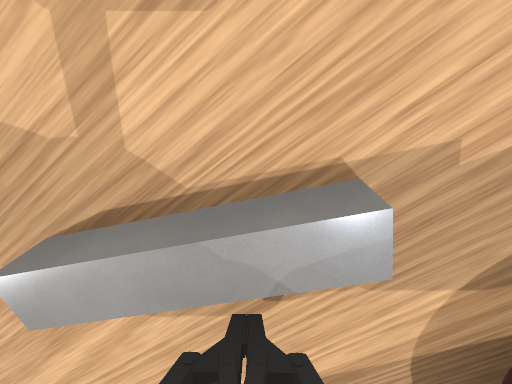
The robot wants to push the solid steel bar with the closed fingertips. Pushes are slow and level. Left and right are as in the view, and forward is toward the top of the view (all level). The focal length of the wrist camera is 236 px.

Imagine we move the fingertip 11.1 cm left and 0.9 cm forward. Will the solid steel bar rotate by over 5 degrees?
No.
